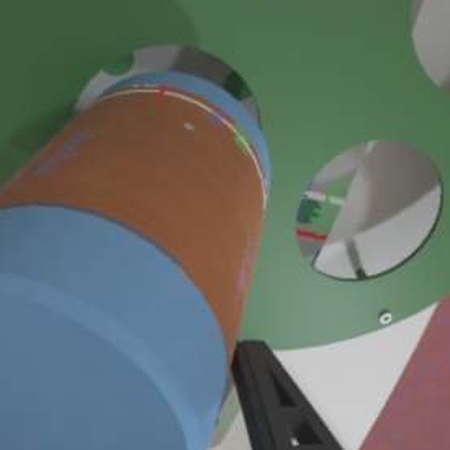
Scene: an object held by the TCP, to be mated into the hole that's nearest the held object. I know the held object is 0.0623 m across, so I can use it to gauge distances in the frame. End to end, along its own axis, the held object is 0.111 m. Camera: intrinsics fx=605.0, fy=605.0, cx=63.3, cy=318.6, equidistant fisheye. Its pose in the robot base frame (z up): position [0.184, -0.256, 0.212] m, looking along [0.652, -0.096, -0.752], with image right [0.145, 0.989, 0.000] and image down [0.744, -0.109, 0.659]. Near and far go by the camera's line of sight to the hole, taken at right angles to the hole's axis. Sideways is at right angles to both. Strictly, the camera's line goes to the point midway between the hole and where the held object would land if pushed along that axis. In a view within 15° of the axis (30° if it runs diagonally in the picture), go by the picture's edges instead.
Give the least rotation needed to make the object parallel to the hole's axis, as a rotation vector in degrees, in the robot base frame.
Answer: [-21, 4, 0]

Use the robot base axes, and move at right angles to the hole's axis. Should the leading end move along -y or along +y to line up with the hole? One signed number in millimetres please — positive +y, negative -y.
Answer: 0.7

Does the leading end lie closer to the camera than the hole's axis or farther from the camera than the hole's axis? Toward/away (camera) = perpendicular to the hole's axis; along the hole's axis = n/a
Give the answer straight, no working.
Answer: farther

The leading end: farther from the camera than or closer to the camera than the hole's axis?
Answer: farther

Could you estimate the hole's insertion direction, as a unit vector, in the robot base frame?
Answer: [0.00, 0.00, -1.00]

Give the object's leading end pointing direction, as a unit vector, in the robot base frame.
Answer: [0.07, 0.36, -0.93]

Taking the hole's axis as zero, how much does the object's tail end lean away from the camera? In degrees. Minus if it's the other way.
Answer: -9

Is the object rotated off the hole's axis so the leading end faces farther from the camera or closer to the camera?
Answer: farther

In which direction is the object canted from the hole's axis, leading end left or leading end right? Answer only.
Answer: right
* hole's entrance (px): (166, 138)
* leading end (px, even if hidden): (171, 165)
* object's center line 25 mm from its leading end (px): (151, 201)
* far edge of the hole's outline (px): (192, 215)
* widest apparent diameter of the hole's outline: 193 px
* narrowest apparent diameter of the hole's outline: 173 px
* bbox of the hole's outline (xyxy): [69, 45, 260, 220]
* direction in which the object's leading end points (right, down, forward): [0.37, -0.60, 0.71]
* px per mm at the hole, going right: 3.1
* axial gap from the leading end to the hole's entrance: 12.5 mm
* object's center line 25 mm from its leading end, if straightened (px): (184, 206)
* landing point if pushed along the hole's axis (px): (165, 148)
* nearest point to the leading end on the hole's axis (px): (172, 154)
